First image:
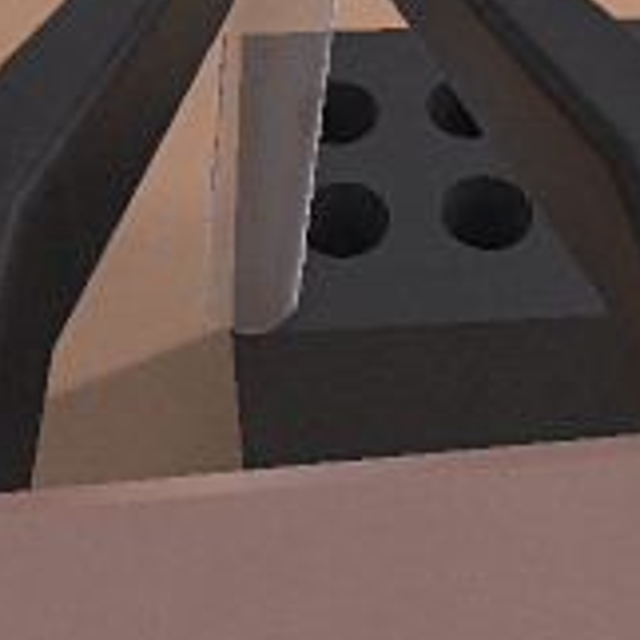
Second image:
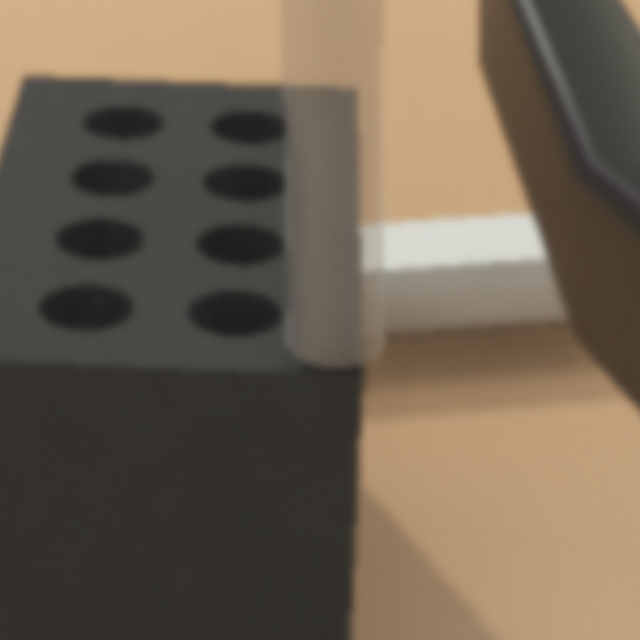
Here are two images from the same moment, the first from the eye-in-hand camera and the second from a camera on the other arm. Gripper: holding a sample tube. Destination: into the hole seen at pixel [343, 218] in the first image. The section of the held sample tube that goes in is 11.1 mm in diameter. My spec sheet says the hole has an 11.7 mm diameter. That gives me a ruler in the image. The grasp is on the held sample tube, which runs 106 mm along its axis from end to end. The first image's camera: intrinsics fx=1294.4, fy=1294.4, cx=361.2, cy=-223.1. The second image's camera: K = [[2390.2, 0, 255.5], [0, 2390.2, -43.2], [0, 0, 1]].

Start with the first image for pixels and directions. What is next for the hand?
Tilt the sample tube's upper end 7 degrees left and 3 degrees towards the camera, pivoting on its bottom. Shift the sample tube 12 mm right and 12 mm away from the camera. Then guide it straight in.
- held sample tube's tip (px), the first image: (250, 297)
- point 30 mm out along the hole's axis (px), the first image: (340, 38)
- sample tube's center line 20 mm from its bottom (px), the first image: (263, 169)
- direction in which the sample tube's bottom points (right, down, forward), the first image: [-0.11, 0.88, 0.47]
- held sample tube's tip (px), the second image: (336, 349)
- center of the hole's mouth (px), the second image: (235, 313)
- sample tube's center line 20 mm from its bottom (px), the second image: (334, 186)
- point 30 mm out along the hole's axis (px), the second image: (241, 85)
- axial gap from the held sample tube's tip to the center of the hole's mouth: 2 mm
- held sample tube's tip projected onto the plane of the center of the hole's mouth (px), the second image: (335, 364)
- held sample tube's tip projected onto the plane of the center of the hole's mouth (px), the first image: (251, 307)
